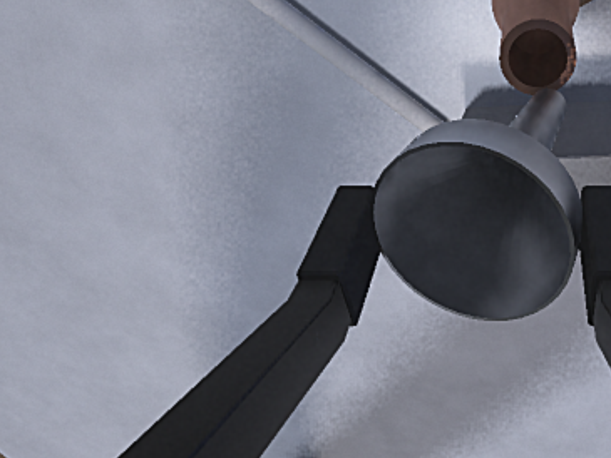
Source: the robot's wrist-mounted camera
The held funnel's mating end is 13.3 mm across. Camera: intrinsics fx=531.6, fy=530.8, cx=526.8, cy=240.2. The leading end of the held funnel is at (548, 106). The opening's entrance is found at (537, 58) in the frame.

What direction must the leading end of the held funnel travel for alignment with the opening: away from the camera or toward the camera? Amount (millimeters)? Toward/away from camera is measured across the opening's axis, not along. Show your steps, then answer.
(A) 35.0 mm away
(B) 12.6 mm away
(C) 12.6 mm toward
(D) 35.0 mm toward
Tip at (548, 106), opening at (537, 58)
Gap along the axis ≈ 3.7 mm
Pushed straight in, it lands at (548, 100)
Its miss has a component of 42.2 px away from the camera
Scale that way ≈ 3.34 px/mm
Offset = 42.2 / 3.34 = 12.6 mm
Answer: C

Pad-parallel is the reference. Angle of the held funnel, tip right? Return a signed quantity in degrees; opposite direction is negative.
14

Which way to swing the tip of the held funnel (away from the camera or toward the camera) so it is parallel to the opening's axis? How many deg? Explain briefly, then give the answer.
Tip at (548, 106)
50 mm back along its center line: (499, 189)
If it were straight, that would be at (555, 210)
The difference has a component of 19.4 px toward the camera
At about 3.77 px/mm, that's 19.4 / 3.77 = 5.1 mm
Its rear end leans asin(5.1 / 50) = 6° that way, so its tip points away from the camera
Answer: toward, 6°

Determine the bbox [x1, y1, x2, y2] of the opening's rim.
[508, 28, 567, 86]

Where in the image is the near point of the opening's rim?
(536, 28)

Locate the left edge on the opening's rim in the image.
(508, 61)

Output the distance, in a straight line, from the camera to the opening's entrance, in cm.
15.7 cm

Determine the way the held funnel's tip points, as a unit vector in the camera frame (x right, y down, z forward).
[0.24, -0.56, 0.79]
